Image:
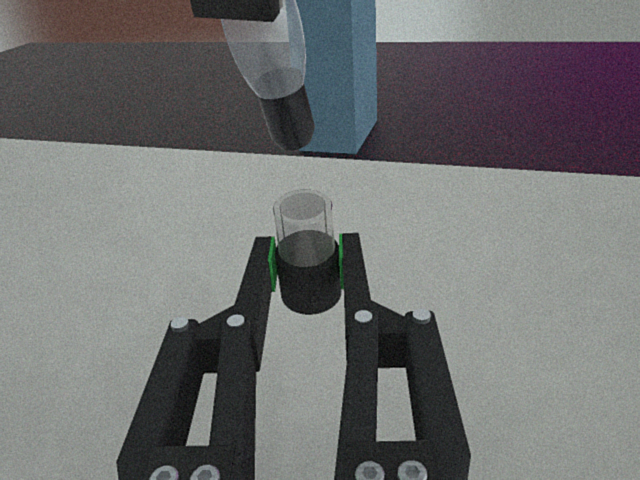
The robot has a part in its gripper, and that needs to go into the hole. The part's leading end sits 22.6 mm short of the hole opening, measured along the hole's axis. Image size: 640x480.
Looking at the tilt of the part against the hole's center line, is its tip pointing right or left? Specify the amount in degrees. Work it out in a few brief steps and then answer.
Tip at (295, 141)
30 mm back along its center line: (266, 38)
If it were straight, that would be at (284, 35)
The difference has a component of 18.8 px left
At about 4.01 px/mm, that's 18.8 / 4.01 = 4.7 mm
Its back end leans asin(4.7 / 30) = 9° that way, so its tip points right
=> Right, 9°
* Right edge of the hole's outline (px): (325, 203)
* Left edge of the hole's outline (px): (279, 208)
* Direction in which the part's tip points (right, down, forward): [0.22, 0.74, 0.63]
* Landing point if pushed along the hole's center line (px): (302, 205)
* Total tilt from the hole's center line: 9°
